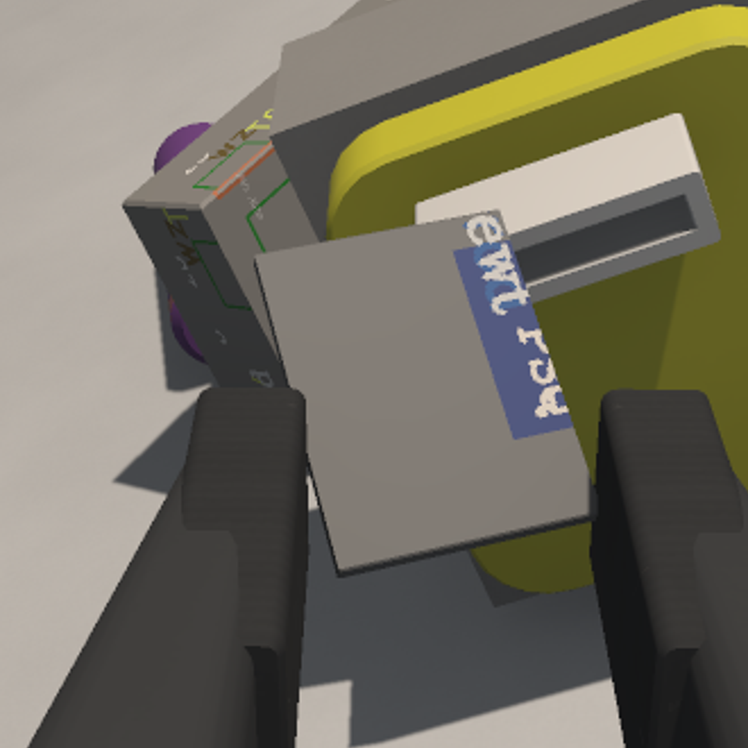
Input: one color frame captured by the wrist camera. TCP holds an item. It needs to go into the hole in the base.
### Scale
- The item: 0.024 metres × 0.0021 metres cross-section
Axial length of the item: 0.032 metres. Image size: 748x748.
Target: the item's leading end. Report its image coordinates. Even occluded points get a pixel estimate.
[377, 236]
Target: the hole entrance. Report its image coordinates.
[567, 253]
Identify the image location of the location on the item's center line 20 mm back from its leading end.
[434, 423]
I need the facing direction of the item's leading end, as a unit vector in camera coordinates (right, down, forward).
[-0.26, -0.87, 0.41]
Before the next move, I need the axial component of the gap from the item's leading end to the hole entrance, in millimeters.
10
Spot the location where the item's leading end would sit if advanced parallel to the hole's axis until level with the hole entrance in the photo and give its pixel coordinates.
[378, 186]
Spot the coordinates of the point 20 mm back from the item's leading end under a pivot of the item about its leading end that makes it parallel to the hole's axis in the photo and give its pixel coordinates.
[374, 349]
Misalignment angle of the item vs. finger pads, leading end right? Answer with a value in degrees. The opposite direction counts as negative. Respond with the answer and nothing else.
-15
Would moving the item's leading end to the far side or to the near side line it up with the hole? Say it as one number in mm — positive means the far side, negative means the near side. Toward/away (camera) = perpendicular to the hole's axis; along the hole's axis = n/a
9
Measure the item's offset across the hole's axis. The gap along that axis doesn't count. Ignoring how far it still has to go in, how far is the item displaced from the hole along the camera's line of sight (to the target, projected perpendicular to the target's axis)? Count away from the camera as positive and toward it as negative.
-9 mm
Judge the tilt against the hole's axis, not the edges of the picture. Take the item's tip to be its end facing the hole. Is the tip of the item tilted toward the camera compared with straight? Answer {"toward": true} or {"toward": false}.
{"toward": true}
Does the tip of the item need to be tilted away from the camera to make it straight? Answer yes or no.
yes
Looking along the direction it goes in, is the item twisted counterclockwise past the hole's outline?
No.
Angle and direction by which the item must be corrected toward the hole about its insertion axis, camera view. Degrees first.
23° counterclockwise
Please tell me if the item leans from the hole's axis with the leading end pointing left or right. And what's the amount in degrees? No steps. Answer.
13° left
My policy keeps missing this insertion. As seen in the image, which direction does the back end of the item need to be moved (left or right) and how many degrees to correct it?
Left, 13 degrees
